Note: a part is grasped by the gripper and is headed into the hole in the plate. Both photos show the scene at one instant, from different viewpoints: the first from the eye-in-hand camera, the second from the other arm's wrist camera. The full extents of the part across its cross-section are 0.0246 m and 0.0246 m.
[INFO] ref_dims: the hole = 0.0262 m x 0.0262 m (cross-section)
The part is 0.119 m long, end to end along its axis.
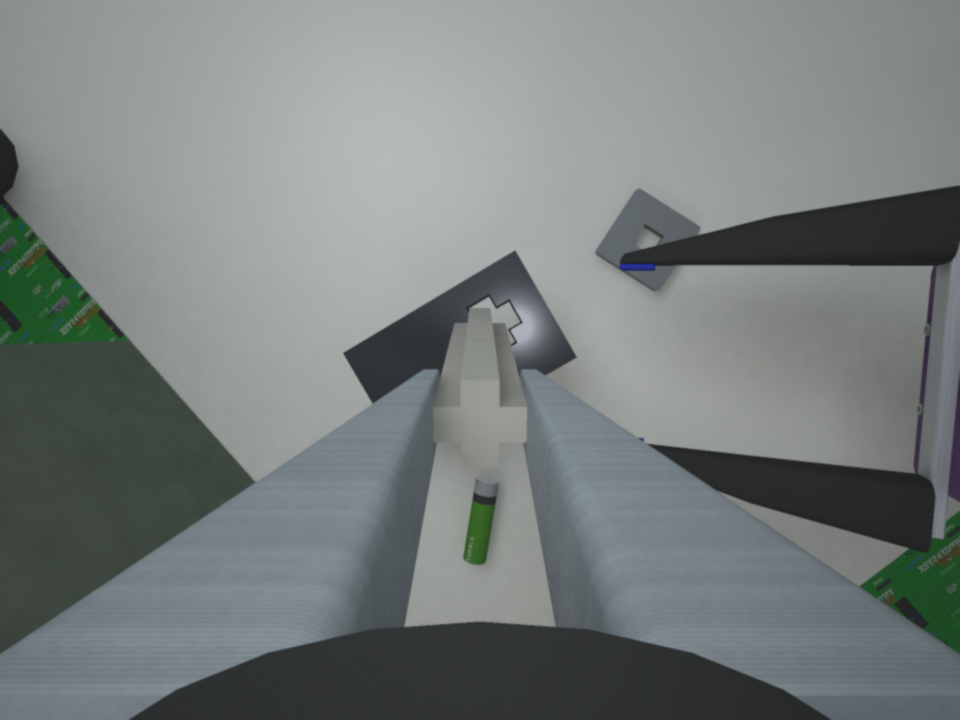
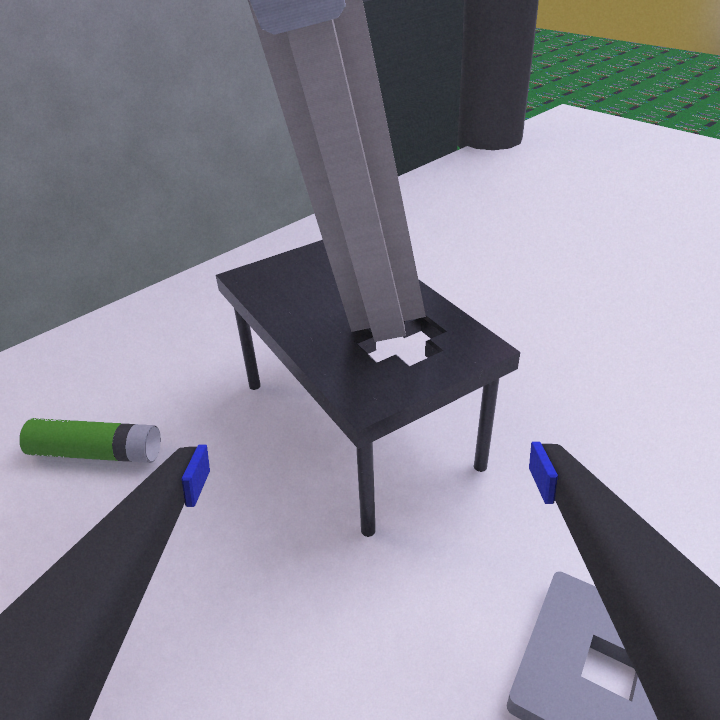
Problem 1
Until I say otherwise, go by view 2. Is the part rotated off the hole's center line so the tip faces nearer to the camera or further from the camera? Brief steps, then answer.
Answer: If it were straight, the part would be seen about 55° from end-on
It's seen about 51° from end-on
Its tail end leans 55 - 51 = 4° nearer to the camera, so its tip points further from the camera
Answer: further
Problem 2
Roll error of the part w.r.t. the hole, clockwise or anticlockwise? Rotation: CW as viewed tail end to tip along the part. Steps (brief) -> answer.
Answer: Across its tip, its midline runs from (350, 321) to (423, 307)
Matched to the hole, that would run from (356, 333) to (416, 296)
So it's rolled about 31° clockwise
Answer: clockwise
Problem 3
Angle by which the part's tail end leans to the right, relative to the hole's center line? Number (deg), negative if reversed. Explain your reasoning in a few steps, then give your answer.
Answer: Tip at (387, 314)
50 mm back along its center line: (352, 178)
If it were straight, that would be at (385, 168)
The difference has a component of 33.0 px to the left
At about 3.59 px/mm, that's 33.0 / 3.59 = 9.2 mm
Its tail end leans asin(9.2 / 50) = 11° that way, so its tip points to the right
Answer: -11
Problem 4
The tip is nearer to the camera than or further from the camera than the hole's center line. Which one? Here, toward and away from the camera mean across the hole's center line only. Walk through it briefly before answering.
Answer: Tip at (387, 314), hole at (400, 336)
Gap along the axis ≈ 5.1 mm
Pushed straight in, it lands at (387, 327)
Its miss has a component of 9.2 px further from the camera
Scale that way ≈ 1.8 px/mm
Offset = 9.2 / 1.8 = 5.1 mm
Answer: further
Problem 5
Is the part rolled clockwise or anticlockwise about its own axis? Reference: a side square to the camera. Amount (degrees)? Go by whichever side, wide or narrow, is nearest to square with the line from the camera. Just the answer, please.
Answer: clockwise, 5 deg
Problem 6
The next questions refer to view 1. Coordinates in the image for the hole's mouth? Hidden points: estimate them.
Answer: (491, 325)
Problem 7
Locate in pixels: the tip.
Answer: (479, 333)
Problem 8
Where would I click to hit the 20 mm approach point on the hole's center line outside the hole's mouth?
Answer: (489, 325)
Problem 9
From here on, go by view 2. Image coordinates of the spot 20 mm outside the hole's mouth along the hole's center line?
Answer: (400, 284)
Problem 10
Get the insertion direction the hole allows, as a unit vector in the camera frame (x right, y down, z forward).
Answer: [0.03, 0.78, 0.62]
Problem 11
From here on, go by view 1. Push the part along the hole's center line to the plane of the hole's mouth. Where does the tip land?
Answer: (480, 333)
